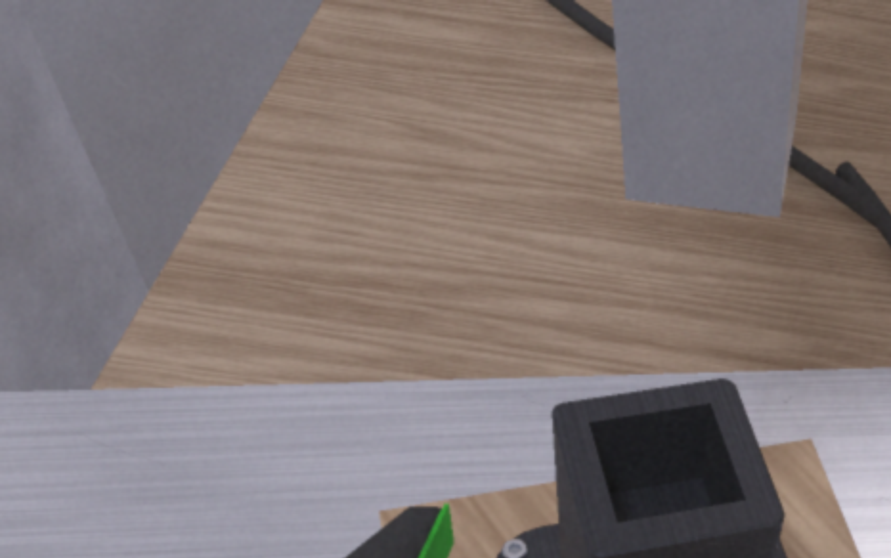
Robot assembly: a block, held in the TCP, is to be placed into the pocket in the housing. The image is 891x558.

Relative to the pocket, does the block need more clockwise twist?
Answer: No.

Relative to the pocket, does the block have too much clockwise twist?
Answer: Yes.

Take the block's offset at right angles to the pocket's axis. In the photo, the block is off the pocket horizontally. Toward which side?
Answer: The right side

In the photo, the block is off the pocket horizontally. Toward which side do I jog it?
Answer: The left side

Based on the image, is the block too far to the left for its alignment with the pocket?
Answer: No

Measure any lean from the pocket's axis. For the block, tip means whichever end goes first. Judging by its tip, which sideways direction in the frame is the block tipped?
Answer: Right

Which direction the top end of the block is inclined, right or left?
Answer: It is inclined to the left.

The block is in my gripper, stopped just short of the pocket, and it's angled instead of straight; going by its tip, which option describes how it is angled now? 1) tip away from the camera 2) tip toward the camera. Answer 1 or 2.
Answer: 1

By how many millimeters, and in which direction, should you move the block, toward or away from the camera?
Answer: 5.6 mm toward the camera

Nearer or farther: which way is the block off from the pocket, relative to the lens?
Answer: Farther
